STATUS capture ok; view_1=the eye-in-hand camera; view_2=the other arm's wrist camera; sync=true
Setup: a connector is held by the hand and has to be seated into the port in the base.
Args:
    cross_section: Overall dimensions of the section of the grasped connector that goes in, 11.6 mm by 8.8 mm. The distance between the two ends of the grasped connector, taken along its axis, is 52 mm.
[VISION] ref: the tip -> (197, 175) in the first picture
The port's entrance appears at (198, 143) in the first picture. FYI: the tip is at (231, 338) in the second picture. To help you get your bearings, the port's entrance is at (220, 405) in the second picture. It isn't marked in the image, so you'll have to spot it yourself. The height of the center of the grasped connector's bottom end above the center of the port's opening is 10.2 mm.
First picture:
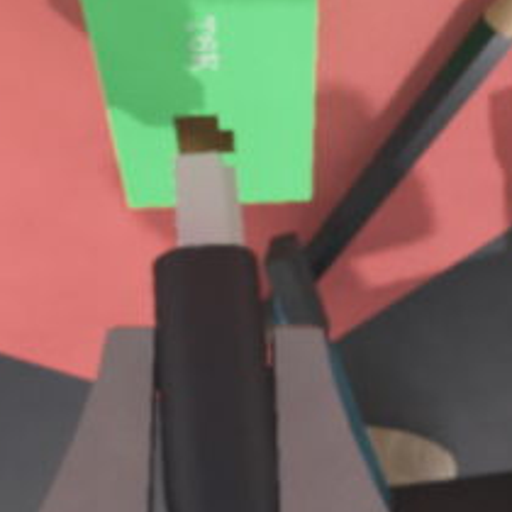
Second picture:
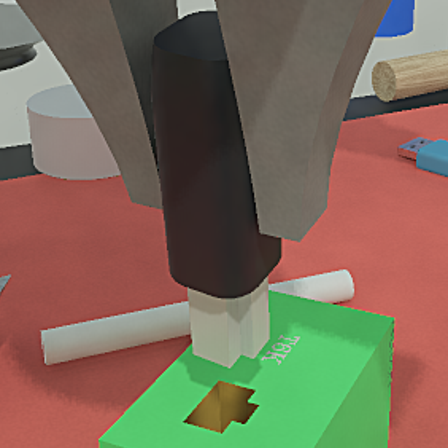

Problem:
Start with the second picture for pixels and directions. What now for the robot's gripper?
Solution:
Swing the connector's rear end 11 degrees to the far side, pivoting on its tip. Twist it 4 degrees counterclockwise, as seen from its rear end. Shift the connector 2.1 mm left and 3.3 mm to the near side. Then slide it straight in.
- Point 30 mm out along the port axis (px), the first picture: (195, 305)
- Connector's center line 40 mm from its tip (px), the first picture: (219, 450)
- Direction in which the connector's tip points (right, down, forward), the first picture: [-0.08, -0.90, 0.42]
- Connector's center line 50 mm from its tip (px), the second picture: (213, 45)
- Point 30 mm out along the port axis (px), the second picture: (213, 235)
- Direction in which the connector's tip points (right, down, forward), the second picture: [-0.01, 0.82, 0.57]
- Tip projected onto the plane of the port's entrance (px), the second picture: (232, 392)
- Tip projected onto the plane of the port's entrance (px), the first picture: (198, 124)
